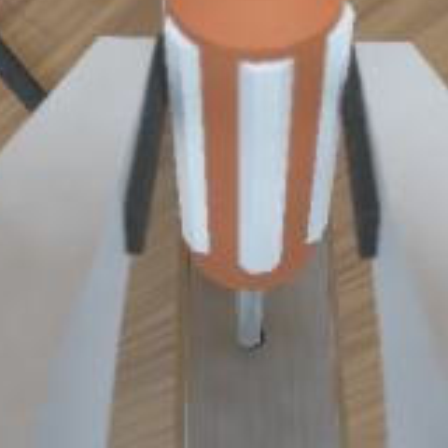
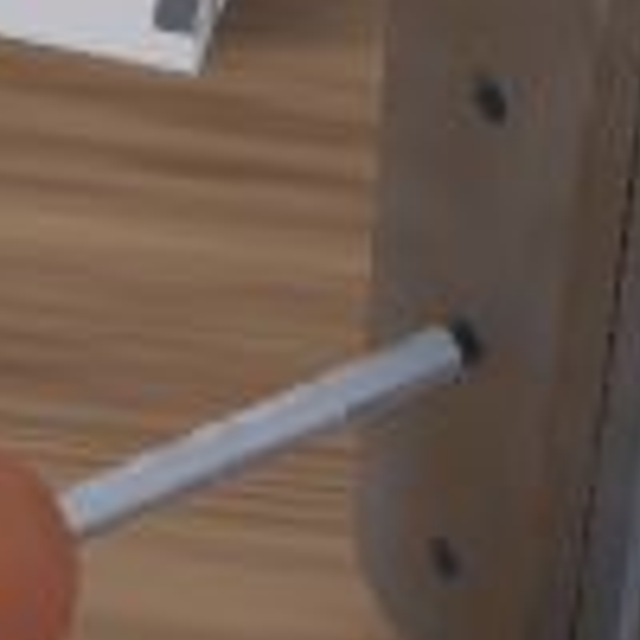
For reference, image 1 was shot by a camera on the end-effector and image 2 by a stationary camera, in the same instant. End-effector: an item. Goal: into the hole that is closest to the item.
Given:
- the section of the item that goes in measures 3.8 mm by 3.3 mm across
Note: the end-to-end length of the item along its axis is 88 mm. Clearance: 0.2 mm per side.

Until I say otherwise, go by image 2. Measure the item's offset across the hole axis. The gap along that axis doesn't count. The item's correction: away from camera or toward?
Away from the camera.
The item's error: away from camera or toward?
Toward the camera.
